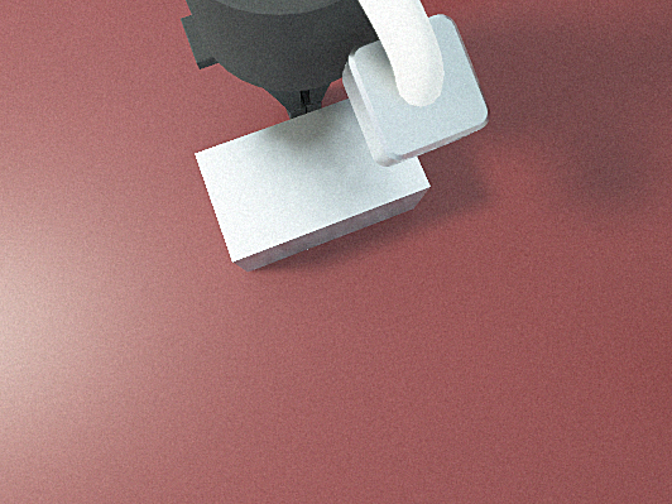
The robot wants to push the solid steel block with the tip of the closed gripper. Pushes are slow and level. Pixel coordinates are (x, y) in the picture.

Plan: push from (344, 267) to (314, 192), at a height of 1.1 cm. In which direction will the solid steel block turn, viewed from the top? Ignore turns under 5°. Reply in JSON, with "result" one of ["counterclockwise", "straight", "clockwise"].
{"result": "straight"}
